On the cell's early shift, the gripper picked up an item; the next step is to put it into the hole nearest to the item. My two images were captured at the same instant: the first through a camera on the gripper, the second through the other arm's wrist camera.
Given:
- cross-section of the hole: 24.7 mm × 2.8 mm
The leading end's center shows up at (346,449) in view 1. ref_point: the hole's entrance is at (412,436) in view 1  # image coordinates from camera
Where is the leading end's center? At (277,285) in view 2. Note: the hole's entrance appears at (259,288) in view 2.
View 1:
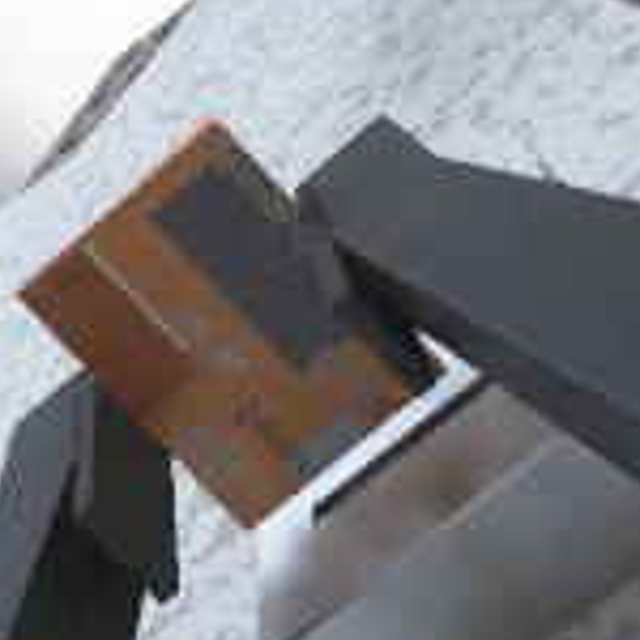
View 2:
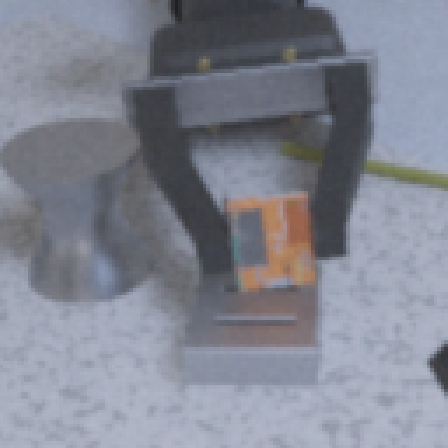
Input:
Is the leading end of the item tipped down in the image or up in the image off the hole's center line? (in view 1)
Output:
Down
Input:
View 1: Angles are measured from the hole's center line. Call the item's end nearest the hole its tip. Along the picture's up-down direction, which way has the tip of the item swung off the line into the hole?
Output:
Downward
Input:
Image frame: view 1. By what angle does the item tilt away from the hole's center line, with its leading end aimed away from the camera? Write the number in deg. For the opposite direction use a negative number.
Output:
1
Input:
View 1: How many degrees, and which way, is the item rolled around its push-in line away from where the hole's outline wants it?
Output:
8° counterclockwise.
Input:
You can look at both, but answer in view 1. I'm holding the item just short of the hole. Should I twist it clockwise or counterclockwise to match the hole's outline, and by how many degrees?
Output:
Clockwise, 8 degrees.
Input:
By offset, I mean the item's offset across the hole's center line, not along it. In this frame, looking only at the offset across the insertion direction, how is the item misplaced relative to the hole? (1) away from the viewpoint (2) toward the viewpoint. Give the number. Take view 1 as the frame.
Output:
1
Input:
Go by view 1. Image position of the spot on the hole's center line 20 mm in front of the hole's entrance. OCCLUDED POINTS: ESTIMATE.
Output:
(258,289)
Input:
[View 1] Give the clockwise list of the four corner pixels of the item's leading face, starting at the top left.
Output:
(247,522), (445,363), (449,372), (249,534)
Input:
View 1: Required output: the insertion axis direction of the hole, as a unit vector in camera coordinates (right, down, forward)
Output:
[0.71, 0.68, 0.17]
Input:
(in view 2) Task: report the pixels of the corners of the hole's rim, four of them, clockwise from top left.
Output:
(221,285), (298,285), (297,290), (220,290)
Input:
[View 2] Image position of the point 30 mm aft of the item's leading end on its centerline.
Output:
(267,203)
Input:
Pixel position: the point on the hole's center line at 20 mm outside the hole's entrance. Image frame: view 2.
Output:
(255,235)
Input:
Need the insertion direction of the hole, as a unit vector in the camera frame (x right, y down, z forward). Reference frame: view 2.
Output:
[0.05, 0.79, 0.61]
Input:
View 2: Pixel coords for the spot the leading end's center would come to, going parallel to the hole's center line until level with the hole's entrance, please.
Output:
(277,291)
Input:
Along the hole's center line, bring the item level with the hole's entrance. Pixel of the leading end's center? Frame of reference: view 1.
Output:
(362,464)
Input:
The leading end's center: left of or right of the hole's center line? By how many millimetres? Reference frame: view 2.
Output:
Right, 5.8 mm
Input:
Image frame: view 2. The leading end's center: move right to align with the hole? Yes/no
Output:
No
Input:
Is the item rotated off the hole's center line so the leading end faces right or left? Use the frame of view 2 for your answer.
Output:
Right
